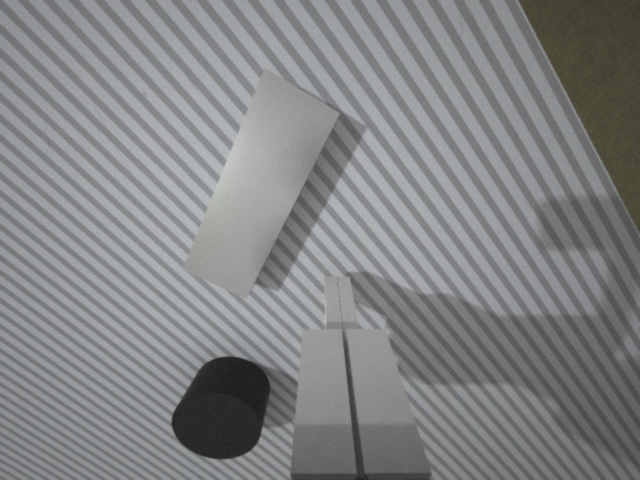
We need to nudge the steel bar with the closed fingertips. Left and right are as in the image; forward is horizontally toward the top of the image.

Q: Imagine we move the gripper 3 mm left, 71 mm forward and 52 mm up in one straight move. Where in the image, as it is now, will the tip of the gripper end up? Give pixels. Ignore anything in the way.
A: (339, 188)

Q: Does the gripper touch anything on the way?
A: No

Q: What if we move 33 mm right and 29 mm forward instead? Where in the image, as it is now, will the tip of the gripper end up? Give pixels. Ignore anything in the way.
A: (388, 247)

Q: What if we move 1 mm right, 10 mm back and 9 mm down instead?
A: (336, 294)
